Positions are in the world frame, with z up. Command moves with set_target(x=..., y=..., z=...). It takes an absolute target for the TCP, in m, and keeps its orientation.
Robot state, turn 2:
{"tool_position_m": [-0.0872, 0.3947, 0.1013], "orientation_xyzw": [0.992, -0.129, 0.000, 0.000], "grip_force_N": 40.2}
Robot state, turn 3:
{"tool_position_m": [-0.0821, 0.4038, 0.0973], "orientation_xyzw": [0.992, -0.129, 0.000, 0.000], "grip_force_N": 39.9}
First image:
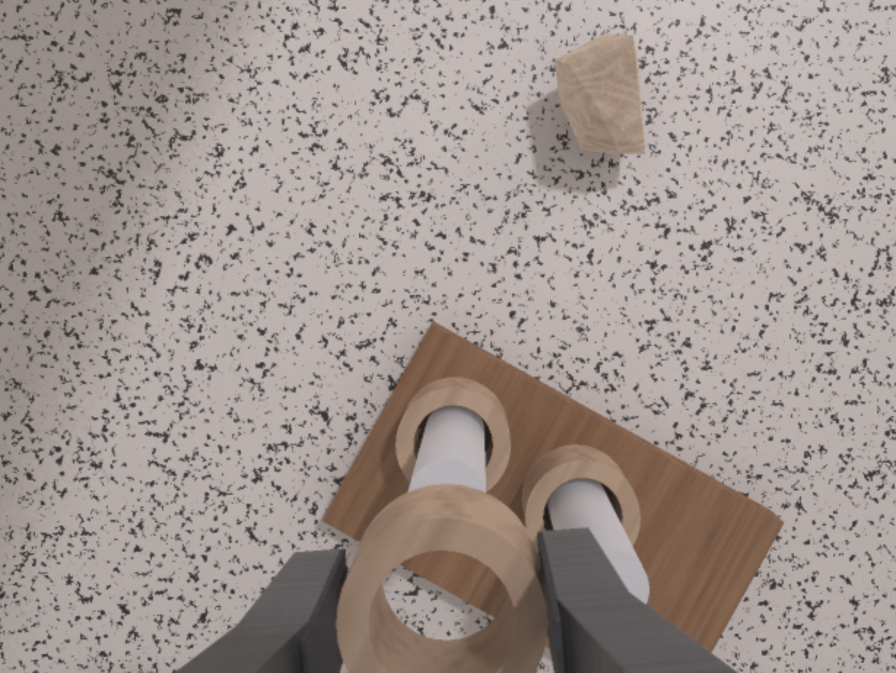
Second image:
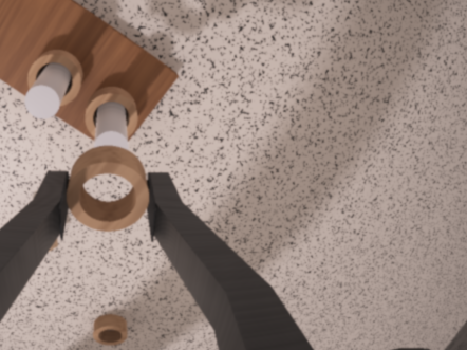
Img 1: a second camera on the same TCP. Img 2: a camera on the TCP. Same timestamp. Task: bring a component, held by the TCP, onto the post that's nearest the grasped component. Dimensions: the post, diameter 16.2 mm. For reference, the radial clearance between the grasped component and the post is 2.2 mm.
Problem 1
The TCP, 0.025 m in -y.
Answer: set_target(x=-0.0821, y=0.3788, z=0.0973)
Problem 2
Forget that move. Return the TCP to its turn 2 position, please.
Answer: set_target(x=-0.0872, y=0.3947, z=0.1013)
